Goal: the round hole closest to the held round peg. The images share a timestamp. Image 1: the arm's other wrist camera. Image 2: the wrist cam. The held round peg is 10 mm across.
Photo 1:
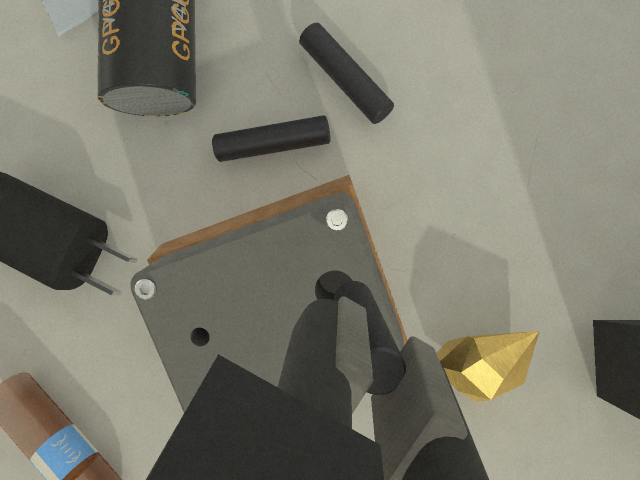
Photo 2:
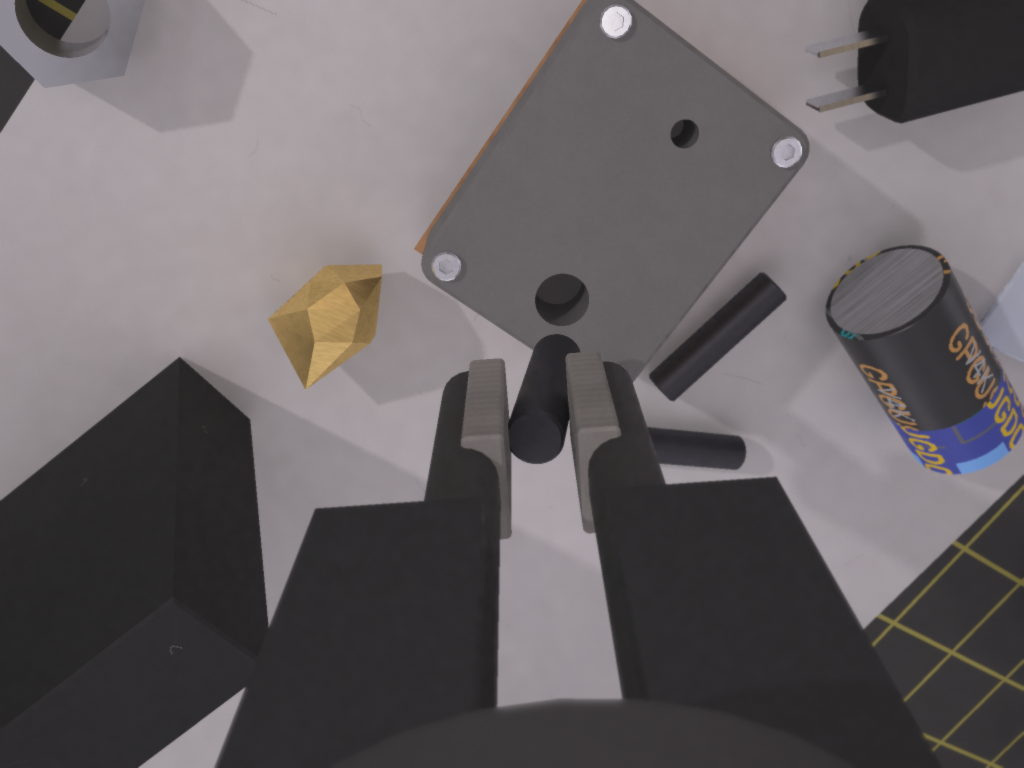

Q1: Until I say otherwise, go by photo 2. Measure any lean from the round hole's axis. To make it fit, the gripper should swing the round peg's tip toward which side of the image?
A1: Left
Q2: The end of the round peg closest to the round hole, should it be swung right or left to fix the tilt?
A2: It should be swung left.
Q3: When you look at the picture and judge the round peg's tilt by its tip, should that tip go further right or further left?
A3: The tip should go further left.
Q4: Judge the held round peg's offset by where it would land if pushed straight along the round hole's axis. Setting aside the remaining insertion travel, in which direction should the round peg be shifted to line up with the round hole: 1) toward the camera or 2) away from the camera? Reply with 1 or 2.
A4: 1
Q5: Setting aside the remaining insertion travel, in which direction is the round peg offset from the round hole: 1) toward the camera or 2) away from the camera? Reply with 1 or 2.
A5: 2
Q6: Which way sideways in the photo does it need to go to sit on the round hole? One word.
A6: right
